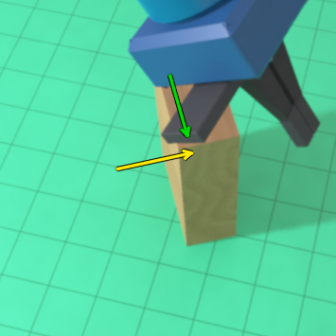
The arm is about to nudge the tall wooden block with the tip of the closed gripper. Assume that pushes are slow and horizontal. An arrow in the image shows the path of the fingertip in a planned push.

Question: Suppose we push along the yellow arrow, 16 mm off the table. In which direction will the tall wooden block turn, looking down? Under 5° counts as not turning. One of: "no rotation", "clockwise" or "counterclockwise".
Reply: clockwise
